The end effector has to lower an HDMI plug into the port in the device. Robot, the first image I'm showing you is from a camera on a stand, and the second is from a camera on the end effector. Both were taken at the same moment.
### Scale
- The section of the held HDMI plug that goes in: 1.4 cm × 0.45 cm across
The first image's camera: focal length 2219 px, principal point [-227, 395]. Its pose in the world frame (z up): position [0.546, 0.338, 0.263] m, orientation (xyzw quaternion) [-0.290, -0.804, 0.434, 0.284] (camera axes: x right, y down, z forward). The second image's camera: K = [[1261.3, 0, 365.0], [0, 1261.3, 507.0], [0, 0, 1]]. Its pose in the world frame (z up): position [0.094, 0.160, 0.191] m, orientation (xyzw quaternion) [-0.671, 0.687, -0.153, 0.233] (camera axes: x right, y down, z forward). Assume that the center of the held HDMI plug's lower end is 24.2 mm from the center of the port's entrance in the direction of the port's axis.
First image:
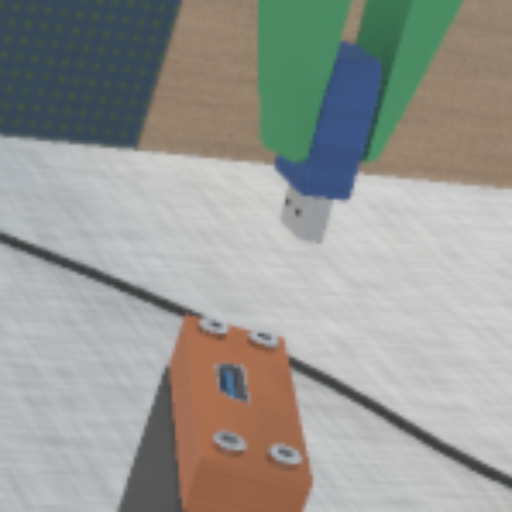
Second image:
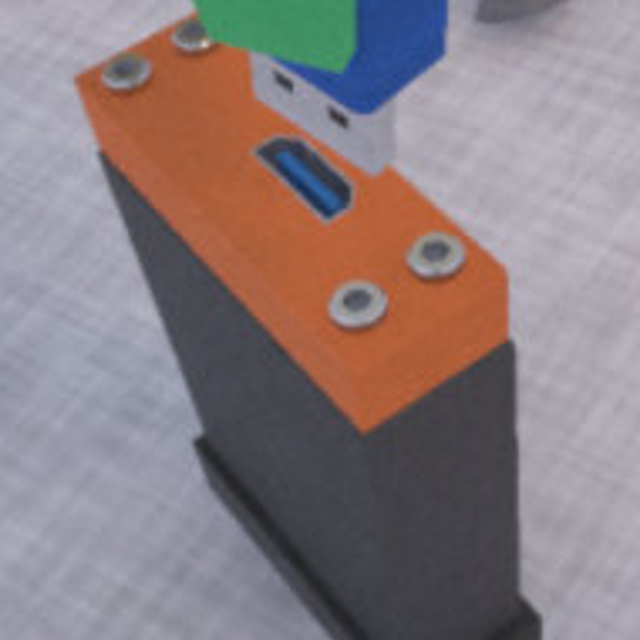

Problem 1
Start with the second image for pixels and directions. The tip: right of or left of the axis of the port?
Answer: right
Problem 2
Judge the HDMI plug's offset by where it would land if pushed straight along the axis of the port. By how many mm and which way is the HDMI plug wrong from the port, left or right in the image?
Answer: 3.1 mm right
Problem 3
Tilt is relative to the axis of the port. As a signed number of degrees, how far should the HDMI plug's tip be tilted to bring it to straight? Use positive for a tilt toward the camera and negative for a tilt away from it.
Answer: +3.5°
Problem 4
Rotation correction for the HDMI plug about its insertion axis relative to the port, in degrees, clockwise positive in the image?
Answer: +11.4
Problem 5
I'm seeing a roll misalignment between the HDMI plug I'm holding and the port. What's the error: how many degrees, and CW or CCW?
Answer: 11.4° CCW
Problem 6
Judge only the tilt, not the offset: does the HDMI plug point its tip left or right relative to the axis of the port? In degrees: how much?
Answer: 5.5 degrees left
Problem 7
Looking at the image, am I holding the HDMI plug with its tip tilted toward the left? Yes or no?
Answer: Yes
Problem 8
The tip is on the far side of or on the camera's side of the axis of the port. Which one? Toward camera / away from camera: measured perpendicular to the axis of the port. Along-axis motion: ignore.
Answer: camera's side
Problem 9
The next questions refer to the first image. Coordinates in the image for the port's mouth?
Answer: [231, 381]
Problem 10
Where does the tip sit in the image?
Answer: [298, 230]
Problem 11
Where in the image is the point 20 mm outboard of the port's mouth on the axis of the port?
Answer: [265, 285]
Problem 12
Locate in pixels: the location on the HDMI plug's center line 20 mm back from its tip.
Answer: [325, 128]
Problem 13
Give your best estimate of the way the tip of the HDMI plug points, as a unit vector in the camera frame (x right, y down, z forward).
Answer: [-0.16, 0.91, 0.37]
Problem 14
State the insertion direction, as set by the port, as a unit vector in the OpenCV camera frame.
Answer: [-0.21, 0.86, 0.46]
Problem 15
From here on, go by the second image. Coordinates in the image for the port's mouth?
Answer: [307, 174]
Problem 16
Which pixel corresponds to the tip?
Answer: [331, 124]
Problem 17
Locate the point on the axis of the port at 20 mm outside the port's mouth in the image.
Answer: [276, 20]
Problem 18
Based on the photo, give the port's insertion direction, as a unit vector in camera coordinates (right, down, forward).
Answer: [0.11, 0.52, 0.84]
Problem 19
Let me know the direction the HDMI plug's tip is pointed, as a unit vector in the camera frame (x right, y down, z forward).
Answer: [0.01, 0.49, 0.87]
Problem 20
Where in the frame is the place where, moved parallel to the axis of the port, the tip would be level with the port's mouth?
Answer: [363, 309]
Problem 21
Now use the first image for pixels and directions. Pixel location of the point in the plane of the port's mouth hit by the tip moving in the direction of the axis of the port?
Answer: [259, 343]
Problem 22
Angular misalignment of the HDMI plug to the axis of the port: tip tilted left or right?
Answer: right
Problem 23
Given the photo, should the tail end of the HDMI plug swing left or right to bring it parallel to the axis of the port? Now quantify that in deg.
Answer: 4.4 degrees right
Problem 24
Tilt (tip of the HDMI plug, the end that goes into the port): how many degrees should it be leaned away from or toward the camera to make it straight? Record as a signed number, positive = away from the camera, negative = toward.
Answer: 4.8°
